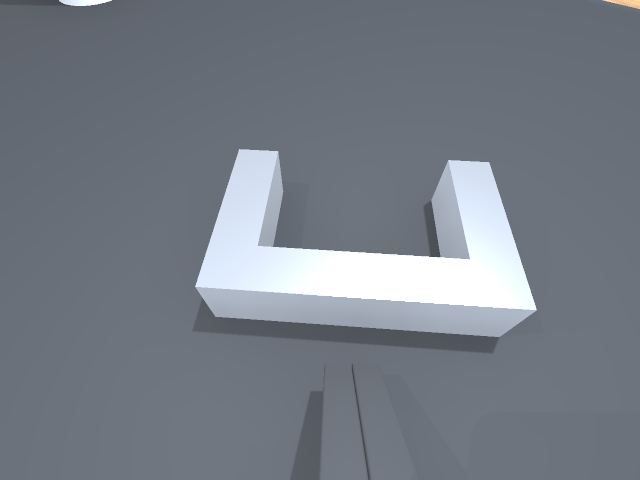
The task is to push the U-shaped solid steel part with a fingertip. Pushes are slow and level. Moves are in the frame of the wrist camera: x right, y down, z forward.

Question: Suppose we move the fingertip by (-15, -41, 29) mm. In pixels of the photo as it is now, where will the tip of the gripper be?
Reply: (306, 258)

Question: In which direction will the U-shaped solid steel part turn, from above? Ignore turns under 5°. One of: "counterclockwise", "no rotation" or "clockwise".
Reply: clockwise
